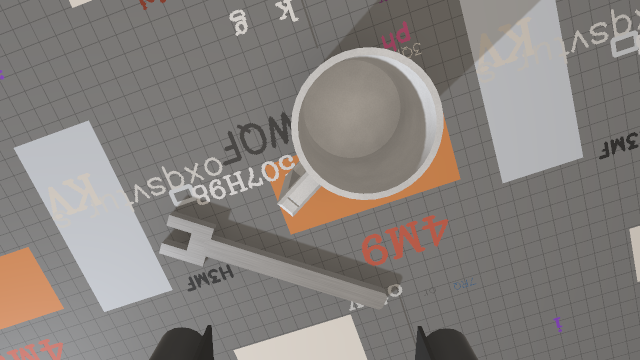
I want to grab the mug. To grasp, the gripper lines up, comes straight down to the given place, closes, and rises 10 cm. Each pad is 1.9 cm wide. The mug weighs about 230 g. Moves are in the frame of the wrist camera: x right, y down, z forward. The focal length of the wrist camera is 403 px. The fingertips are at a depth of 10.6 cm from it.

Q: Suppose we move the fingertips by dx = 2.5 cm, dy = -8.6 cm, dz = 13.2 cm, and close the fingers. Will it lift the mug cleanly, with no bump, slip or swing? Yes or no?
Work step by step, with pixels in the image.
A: Open fingertips: (314, 112) and (404, 113)
Their height above the table: 6.2 cm
Way in: a finger hits the mug at (302, 103).
Answer: No

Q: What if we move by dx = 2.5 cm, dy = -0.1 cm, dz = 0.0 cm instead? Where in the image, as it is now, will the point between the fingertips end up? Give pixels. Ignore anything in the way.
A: (408, 353)
